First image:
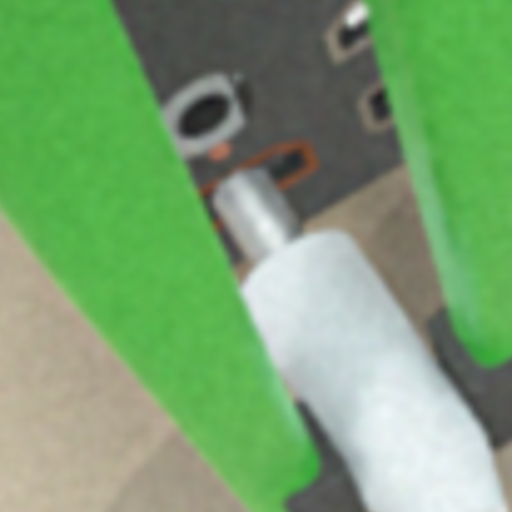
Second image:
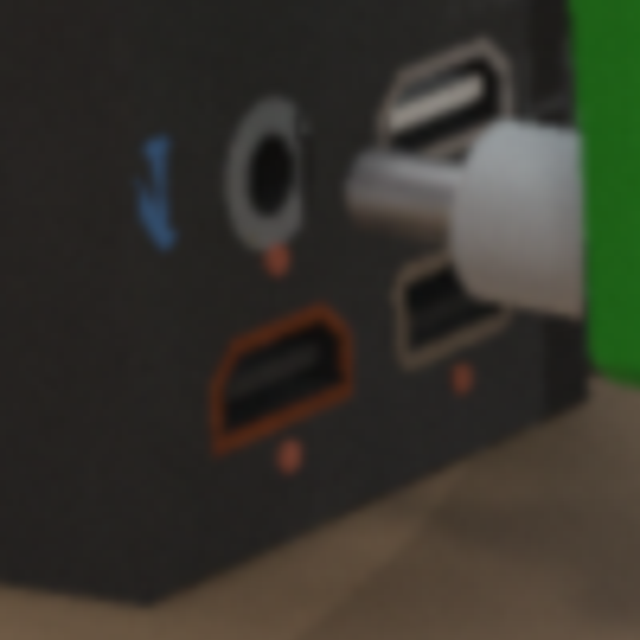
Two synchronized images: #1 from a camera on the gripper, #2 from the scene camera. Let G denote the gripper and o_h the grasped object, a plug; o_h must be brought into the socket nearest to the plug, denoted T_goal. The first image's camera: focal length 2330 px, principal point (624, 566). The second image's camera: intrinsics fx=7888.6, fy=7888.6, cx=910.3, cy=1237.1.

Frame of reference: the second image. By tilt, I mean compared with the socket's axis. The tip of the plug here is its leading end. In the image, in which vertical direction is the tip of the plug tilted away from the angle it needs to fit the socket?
Up

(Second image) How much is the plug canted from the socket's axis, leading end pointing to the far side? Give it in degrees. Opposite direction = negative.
0.3

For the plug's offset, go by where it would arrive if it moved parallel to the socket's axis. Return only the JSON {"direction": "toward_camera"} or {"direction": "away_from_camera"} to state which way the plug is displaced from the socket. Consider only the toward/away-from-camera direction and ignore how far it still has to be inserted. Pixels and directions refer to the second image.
{"direction": "toward_camera"}

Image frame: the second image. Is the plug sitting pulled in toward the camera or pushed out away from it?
Pulled in toward the camera, 1 mm.
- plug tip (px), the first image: (236, 184)
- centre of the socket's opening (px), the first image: (204, 115)
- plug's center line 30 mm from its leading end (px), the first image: (407, 443)
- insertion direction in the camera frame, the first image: [-0.55, -0.76, 0.33]
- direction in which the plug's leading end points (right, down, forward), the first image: [-0.54, -0.79, 0.30]
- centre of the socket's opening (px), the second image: (269, 175)
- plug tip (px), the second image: (361, 187)
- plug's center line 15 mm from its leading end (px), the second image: (551, 220)
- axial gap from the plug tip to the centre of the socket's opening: 8 mm
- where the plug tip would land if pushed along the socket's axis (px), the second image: (259, 175)
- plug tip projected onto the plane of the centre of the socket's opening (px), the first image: (192, 120)

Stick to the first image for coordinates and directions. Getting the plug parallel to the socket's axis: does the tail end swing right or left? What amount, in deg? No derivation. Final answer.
right, 1.2°
